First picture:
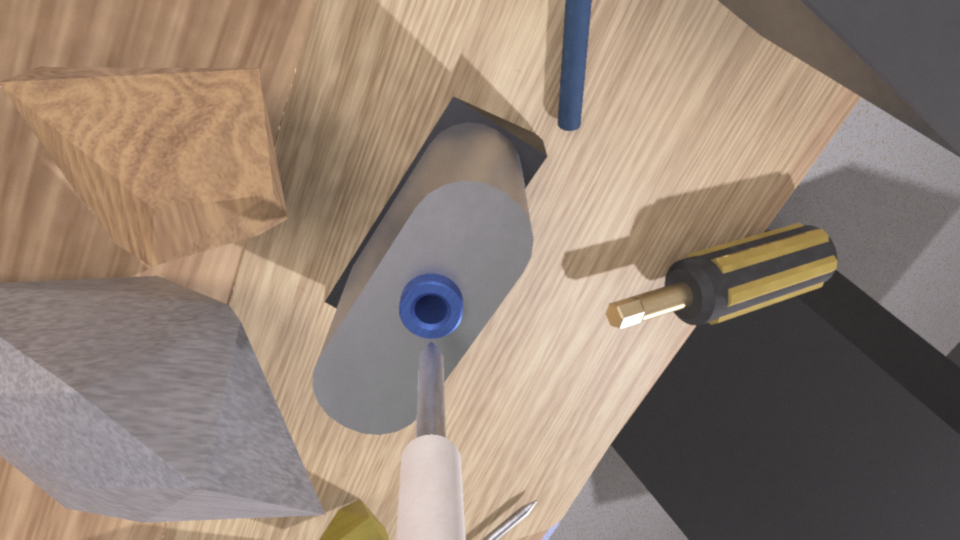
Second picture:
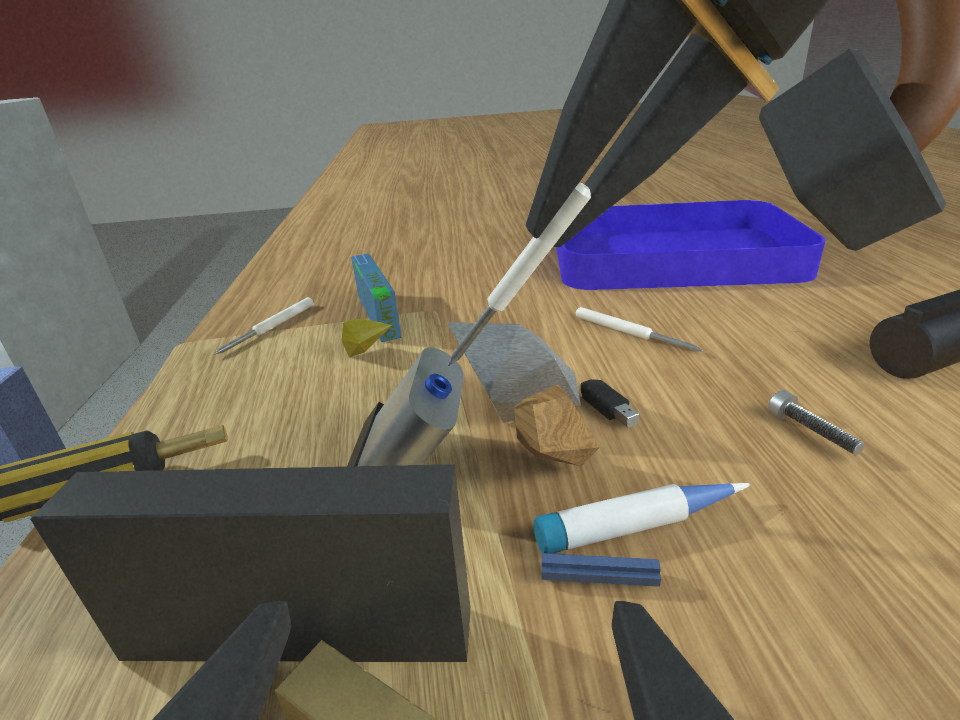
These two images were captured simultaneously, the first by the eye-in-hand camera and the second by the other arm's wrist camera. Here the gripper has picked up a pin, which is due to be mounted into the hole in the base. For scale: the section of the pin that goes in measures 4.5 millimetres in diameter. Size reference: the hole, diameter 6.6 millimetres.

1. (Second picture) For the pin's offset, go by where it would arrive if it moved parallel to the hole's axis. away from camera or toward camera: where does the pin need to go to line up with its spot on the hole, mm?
toward camera, 1 mm
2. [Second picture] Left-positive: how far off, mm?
2 mm
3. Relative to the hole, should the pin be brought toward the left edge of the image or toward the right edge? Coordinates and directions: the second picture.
It should be brought toward the right edge.
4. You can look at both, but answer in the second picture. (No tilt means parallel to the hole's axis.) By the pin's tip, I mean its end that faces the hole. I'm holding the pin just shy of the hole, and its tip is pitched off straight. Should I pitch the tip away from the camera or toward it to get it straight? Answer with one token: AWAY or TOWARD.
TOWARD
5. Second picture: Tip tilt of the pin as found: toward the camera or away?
As found, the tip is tilted 5° away from the camera.
